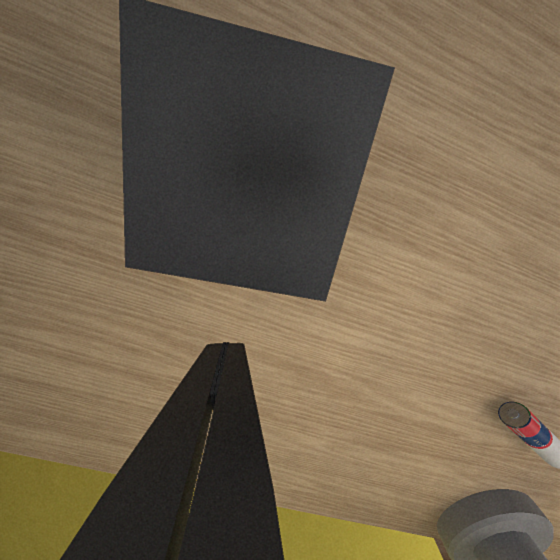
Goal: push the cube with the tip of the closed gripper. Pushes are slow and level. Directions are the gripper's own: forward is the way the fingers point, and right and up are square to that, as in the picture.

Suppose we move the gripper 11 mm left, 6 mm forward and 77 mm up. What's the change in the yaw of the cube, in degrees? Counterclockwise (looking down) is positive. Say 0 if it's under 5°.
-30
